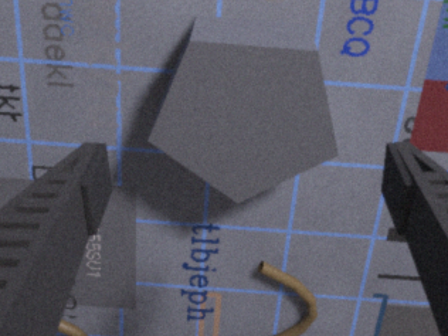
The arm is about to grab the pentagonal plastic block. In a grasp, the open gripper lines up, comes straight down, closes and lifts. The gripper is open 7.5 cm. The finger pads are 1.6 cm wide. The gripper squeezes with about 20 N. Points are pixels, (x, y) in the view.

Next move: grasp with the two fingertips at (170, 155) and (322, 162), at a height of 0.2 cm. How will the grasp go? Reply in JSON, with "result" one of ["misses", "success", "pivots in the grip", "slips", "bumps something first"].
{"result": "slips"}
